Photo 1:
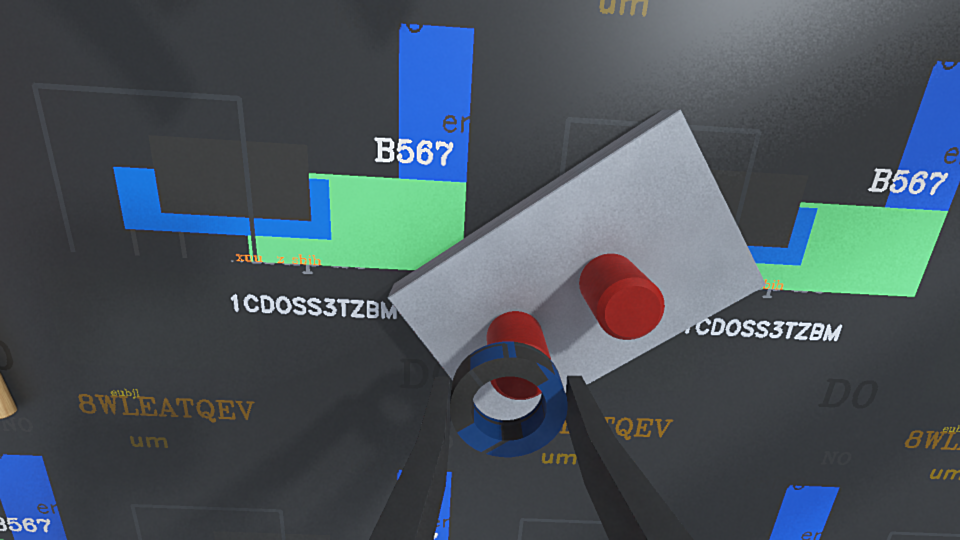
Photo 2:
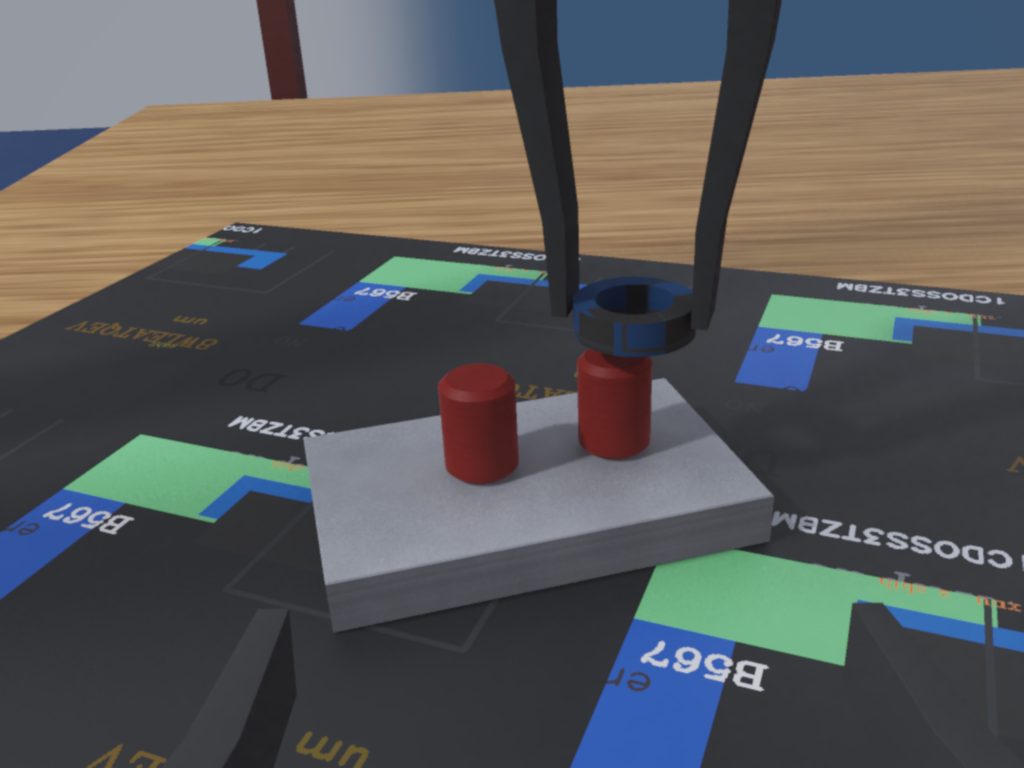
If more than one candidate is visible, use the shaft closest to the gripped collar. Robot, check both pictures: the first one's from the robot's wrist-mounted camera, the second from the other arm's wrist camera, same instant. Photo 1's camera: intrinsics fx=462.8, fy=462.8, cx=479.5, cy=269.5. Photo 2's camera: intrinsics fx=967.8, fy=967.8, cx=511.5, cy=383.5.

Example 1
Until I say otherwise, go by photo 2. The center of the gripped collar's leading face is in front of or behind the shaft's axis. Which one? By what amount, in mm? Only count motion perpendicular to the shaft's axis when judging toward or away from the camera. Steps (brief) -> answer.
Photo 2: leading end at (634, 331), shaft at (614, 355)
Photo 1: leading end at (506, 390), shaft at (521, 375)
Let g be the gap along the axis, d the offset away from photo 2's camera, and s the offset to the right in photo 2
s ≈ 5.3 mm
In photo 2 it looks 6.6 mm out along the axis: 0.9 g + 0.43 d = 6.6
In photo 1 it looks 3.5 mm out along the axis: 0.53 g + 0.85 d + 0.03 s = 3.5
Solving: g = 7.8 mm, d = -0.9 mm
So: 0.9 mm in front
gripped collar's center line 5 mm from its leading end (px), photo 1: (507, 399)
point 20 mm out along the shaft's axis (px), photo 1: (528, 414)
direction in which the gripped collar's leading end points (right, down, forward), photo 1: [-0.01, -0.32, 0.95]
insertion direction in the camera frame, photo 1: [-0.01, -0.32, 0.95]
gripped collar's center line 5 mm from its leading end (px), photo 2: (634, 314)
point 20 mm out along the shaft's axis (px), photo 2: (615, 288)
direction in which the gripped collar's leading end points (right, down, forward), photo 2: [0.04, 0.89, 0.46]
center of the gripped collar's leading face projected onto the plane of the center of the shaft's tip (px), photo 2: (633, 357)
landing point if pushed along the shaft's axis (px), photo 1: (504, 376)
